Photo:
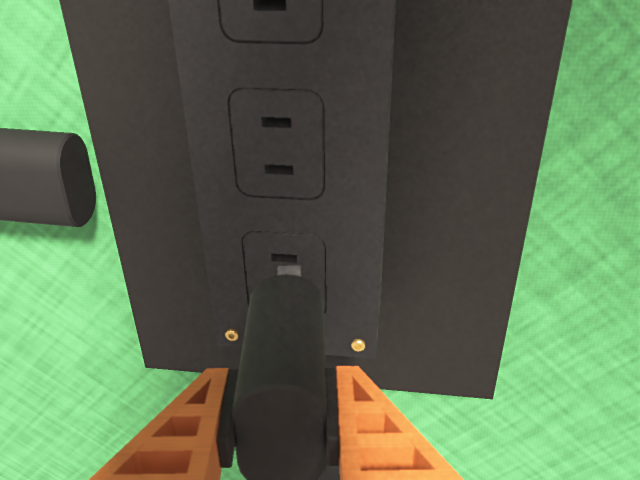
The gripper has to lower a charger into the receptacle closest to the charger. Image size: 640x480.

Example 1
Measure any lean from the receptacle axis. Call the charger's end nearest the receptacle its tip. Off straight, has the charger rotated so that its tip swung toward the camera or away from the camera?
Away from the camera
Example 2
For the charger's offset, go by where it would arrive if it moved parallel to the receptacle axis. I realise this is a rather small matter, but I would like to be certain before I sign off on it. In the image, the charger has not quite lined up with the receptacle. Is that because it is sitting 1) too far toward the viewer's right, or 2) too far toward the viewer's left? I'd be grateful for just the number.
1
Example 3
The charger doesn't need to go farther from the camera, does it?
No, it doesn't.
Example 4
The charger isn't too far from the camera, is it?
Yes, it is.
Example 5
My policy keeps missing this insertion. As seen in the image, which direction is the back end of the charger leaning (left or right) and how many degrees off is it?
Right, 8 degrees
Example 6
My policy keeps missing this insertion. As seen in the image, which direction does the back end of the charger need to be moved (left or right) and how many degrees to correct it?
Left, 8 degrees
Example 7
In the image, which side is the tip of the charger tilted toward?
Left
